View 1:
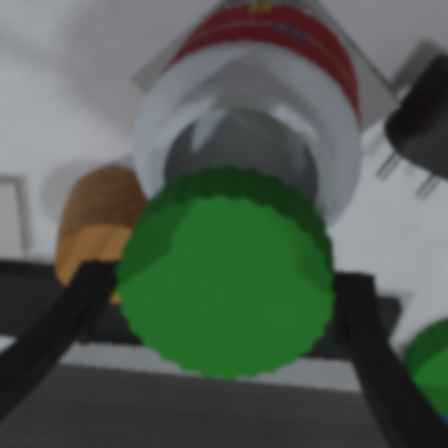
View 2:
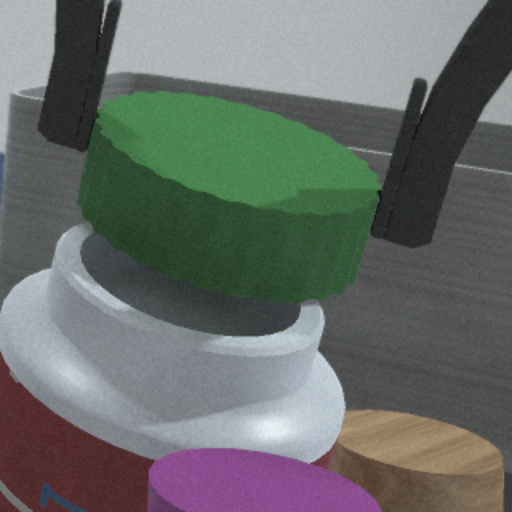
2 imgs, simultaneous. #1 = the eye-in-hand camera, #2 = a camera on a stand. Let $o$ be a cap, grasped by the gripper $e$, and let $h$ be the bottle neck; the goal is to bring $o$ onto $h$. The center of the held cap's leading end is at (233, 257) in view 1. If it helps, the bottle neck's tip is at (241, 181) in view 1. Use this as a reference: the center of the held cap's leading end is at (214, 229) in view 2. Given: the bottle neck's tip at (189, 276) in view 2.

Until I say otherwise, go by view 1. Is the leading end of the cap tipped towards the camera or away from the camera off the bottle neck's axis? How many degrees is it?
0 degrees
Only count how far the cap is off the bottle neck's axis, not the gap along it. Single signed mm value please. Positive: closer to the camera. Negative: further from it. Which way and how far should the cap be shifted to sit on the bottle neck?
21.7
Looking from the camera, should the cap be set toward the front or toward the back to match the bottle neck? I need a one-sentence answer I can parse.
It should be set toward the front.
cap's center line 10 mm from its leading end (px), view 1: (228, 277)
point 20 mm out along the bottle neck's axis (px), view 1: (230, 219)
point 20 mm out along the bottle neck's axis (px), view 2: (215, 175)
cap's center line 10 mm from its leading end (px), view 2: (227, 182)
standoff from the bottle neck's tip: 0.9 mm
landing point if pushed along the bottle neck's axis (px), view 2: (213, 233)
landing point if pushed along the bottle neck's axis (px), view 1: (234, 255)
